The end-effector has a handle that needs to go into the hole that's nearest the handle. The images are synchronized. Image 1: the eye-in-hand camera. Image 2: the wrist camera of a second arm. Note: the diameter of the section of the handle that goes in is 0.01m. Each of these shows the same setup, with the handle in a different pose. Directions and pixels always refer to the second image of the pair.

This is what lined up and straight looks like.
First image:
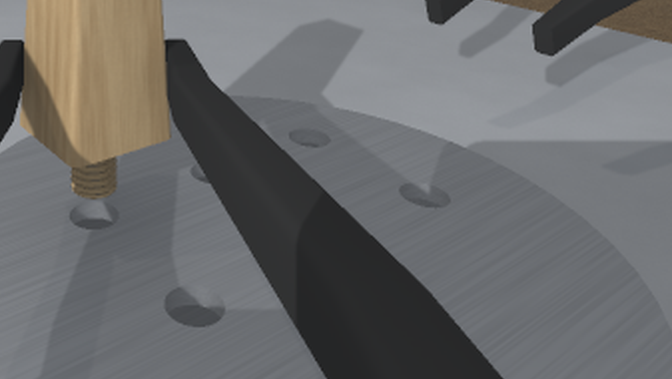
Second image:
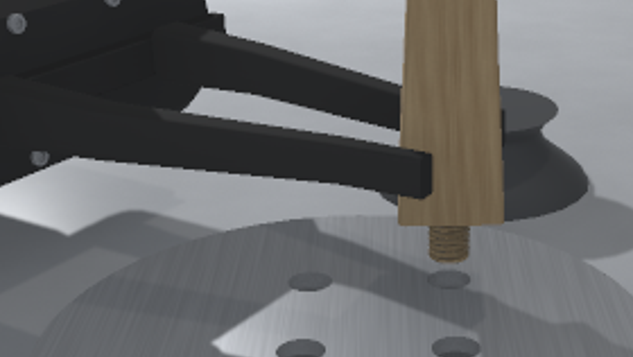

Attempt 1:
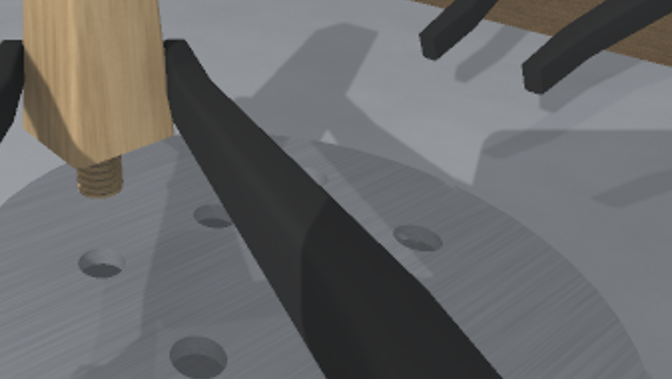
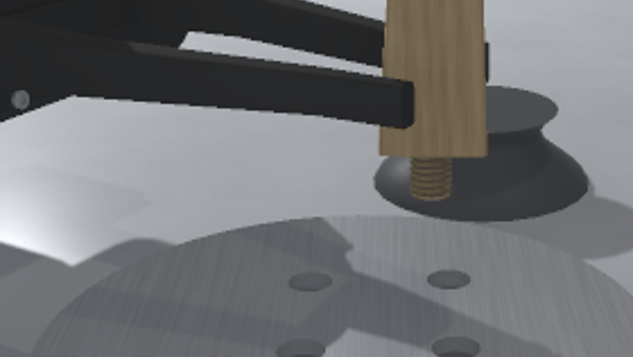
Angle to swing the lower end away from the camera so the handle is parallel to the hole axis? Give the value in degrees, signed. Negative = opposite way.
2
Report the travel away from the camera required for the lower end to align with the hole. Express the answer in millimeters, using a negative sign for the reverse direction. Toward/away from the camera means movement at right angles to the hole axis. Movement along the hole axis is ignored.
-2.5
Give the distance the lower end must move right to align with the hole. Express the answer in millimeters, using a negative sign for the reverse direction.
4.4
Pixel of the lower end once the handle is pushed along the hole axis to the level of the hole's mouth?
(430, 274)

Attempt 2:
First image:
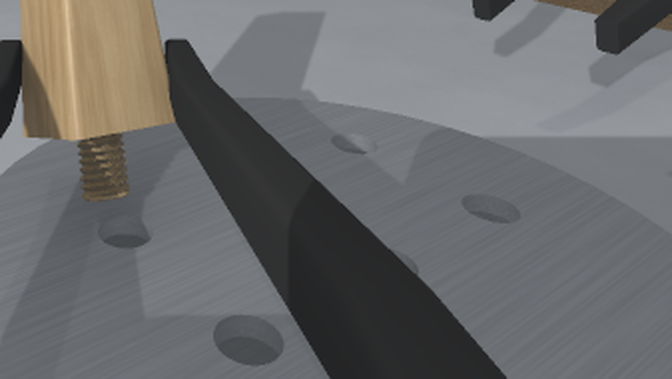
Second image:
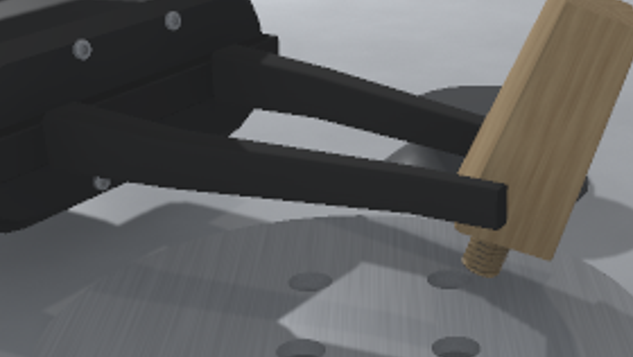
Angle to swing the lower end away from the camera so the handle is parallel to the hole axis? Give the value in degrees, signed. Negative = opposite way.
-4
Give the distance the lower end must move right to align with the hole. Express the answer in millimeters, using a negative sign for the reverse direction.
-7.5
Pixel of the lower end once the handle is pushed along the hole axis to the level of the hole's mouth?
(479, 279)

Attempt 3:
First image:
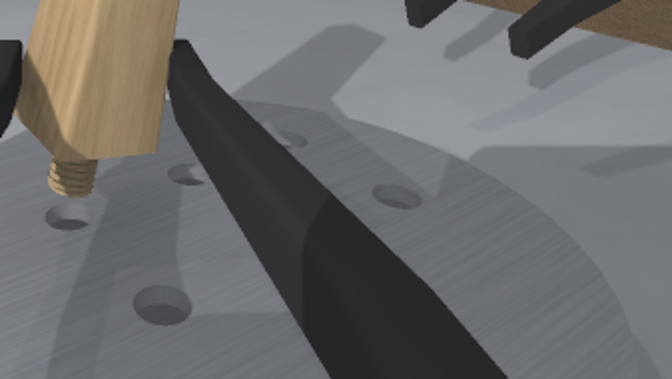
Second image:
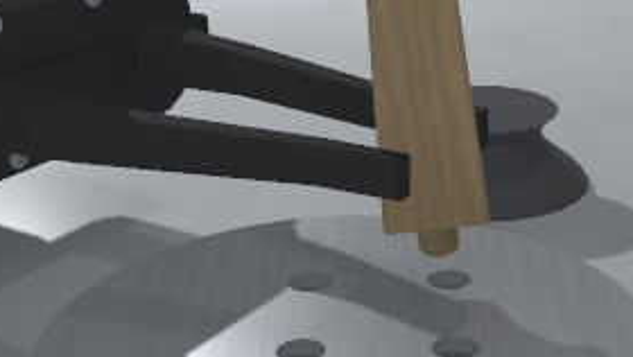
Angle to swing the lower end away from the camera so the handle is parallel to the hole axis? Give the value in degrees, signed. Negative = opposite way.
-11
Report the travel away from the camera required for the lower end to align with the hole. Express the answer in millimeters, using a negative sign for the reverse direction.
-1.0
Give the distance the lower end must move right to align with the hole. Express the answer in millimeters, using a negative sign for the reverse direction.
2.2
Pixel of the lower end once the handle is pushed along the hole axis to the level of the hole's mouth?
(439, 277)

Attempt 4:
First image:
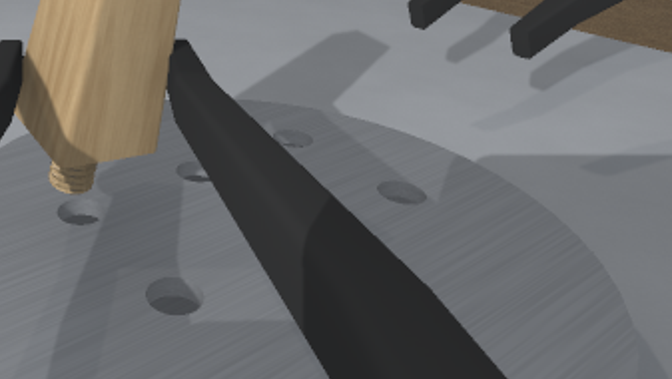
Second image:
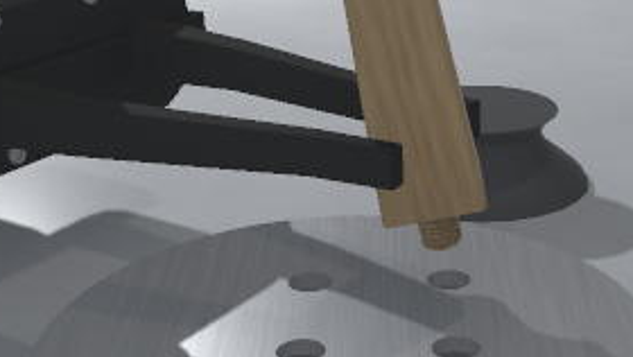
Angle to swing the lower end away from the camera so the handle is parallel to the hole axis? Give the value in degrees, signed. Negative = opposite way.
-8
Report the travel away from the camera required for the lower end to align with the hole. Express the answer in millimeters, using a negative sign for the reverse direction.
-3.4
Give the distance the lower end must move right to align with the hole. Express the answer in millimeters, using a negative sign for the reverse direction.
1.5
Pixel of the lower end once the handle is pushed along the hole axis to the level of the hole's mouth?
(442, 273)
